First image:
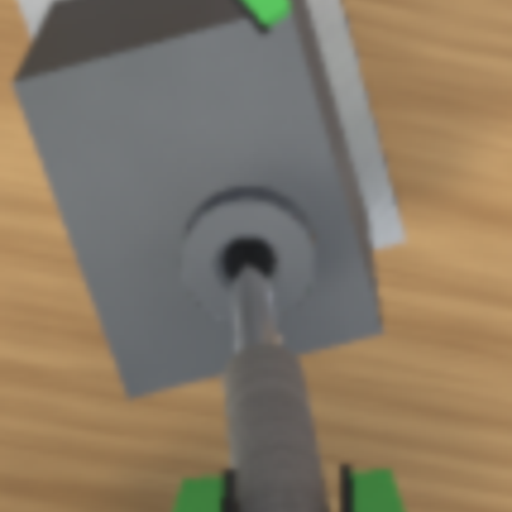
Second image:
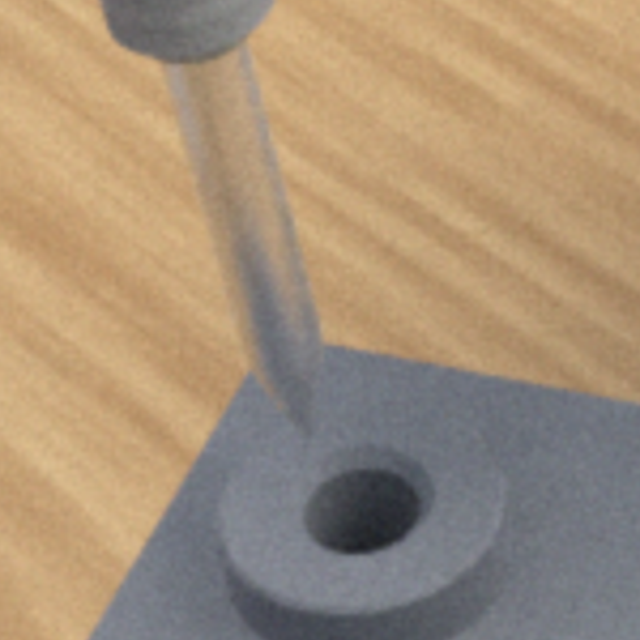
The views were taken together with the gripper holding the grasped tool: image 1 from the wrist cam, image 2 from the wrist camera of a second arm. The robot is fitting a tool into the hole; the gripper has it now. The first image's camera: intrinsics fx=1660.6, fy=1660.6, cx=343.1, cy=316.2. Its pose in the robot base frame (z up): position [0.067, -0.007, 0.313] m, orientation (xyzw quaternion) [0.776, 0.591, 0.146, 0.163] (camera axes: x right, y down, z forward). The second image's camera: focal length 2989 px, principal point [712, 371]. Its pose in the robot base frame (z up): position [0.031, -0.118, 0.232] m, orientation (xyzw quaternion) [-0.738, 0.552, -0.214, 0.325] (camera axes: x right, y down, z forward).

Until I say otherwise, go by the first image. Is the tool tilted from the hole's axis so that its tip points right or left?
Left

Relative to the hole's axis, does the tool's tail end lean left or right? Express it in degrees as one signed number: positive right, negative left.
4

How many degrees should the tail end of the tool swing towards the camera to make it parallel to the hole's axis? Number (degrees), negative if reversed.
0

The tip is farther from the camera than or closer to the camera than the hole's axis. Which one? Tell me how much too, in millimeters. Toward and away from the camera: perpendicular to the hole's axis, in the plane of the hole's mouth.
3.9 mm closer

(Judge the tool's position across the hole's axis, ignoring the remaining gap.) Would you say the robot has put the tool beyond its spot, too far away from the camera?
No
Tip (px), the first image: [247, 267]
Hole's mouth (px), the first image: [248, 264]
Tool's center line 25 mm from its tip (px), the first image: [257, 339]
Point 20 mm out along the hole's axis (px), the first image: [246, 317]
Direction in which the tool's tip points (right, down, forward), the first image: [-0.11, -0.42, 0.90]
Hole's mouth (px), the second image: [359, 500]
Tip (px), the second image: [306, 434]
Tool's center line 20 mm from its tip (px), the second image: [248, 217]
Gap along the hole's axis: 10.3 mm
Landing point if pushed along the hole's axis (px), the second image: [326, 533]
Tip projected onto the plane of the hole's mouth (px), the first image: [248, 241]

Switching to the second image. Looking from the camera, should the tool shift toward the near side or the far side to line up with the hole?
Far side

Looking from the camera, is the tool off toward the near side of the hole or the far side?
Near side
